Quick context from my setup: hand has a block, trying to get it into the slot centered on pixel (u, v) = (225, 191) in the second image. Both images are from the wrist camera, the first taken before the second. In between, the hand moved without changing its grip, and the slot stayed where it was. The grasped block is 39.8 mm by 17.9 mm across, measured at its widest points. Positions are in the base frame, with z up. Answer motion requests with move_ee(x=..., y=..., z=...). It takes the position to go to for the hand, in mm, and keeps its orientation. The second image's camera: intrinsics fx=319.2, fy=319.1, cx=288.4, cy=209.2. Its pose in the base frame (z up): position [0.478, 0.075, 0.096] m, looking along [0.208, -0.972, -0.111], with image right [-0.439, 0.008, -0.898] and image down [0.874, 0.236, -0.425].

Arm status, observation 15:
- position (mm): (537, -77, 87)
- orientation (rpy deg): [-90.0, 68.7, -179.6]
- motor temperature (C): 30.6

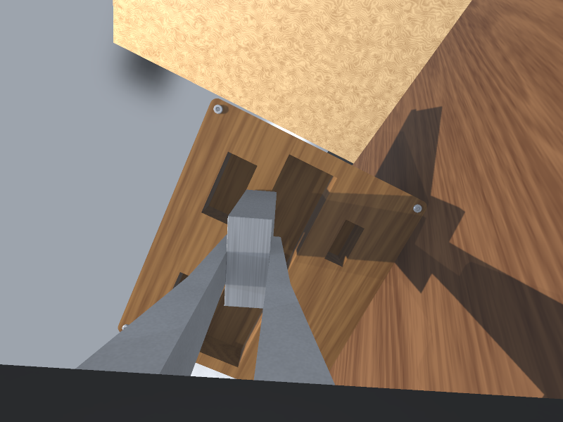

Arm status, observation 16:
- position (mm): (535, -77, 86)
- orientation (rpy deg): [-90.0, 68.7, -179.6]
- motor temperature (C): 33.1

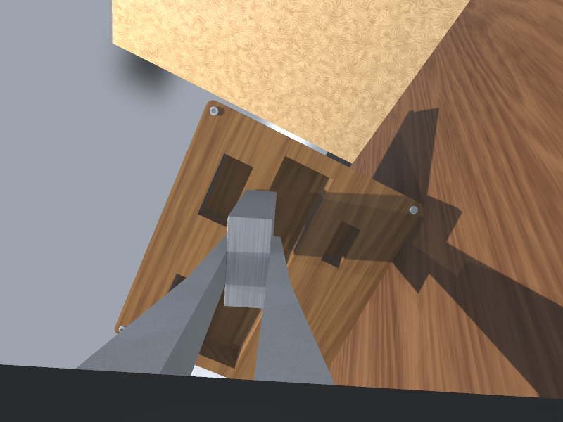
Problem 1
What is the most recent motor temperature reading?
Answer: 33.1 C
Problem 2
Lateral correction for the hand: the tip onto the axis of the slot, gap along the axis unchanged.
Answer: move_ee(x=527, y=-77, z=113)
